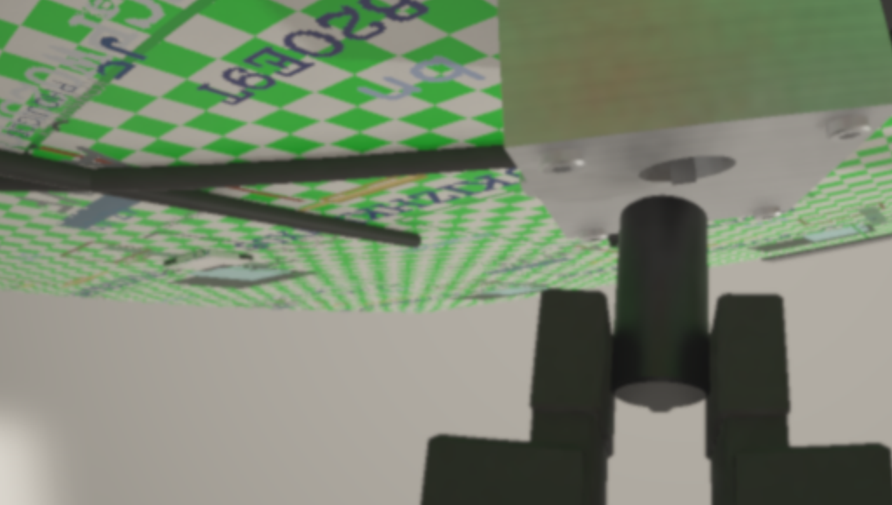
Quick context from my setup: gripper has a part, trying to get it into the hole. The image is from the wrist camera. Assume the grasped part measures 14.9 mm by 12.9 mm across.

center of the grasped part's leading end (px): [663, 216]
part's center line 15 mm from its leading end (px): [661, 310]
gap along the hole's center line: 4.0 mm
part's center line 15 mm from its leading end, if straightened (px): [677, 318]
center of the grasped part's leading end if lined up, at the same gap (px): [691, 199]
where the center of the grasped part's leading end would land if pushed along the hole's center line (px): [660, 189]
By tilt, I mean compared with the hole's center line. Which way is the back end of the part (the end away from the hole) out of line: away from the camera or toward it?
Toward it
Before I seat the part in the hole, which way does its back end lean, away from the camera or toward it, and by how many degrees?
Toward the camera, by 22 degrees.
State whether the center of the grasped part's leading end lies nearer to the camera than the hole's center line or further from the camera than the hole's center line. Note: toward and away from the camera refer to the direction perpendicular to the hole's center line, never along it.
further
